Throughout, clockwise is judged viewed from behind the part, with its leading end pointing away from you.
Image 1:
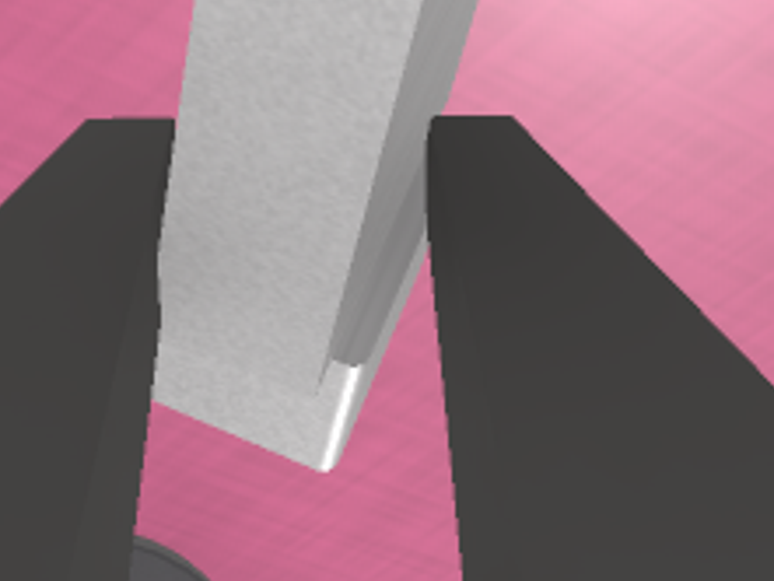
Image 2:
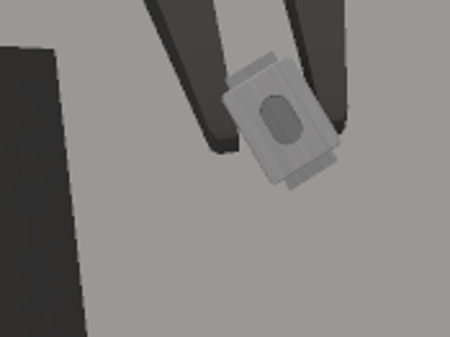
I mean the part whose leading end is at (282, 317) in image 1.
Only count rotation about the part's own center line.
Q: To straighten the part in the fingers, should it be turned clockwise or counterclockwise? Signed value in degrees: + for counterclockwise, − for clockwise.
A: 22

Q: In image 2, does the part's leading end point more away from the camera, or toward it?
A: Toward
